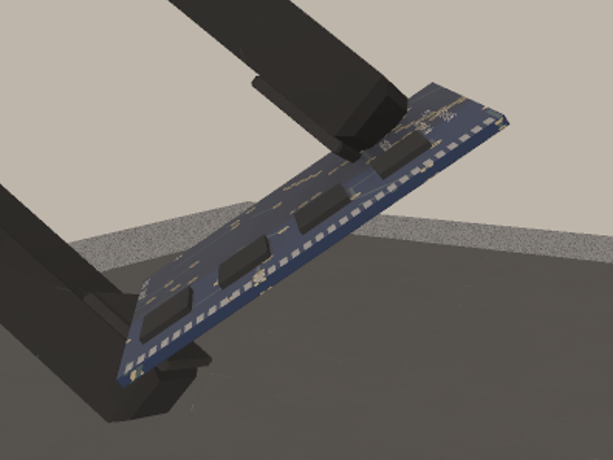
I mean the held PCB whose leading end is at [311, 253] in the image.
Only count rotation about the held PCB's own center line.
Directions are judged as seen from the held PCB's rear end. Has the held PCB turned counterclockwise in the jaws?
Yes
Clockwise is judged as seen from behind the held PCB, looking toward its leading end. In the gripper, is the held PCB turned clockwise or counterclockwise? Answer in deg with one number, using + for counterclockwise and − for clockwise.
17
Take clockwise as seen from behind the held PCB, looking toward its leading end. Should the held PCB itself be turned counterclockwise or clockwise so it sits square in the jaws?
Clockwise
